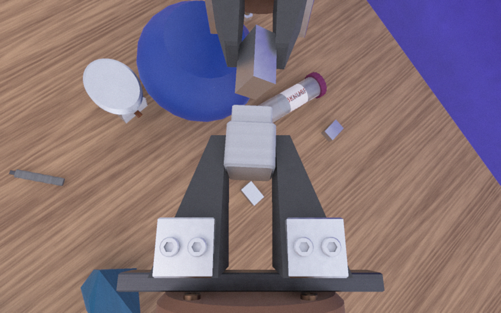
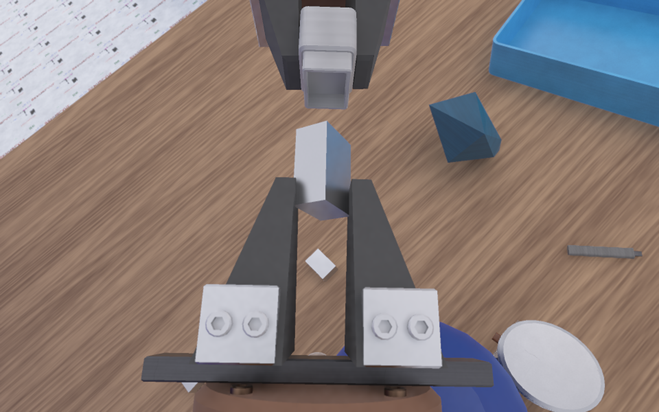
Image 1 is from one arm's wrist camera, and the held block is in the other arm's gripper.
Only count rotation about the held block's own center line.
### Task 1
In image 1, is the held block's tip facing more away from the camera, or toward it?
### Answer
Toward

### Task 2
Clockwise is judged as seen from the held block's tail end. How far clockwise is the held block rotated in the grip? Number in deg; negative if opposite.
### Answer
-30

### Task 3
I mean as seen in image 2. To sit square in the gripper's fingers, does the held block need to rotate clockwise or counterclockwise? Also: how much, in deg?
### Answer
Clockwise, 30°

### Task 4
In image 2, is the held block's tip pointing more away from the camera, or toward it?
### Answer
Away
